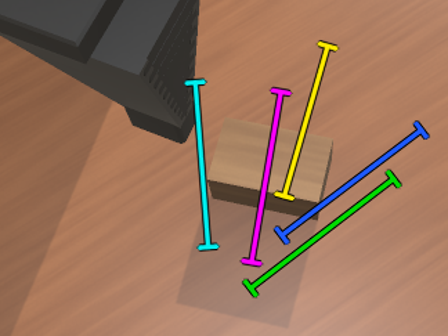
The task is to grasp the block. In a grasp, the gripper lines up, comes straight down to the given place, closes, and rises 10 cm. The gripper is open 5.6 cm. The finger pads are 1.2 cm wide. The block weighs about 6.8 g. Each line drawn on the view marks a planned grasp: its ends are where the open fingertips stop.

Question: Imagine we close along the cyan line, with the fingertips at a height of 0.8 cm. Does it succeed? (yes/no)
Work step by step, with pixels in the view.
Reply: Open fingertips: [195, 82] and [208, 247]
Way in: clear.
The fingers overlap it by 0.8 cm from their tips.
They only catch its edge, so the first finger pushes it aside.
Answer: no
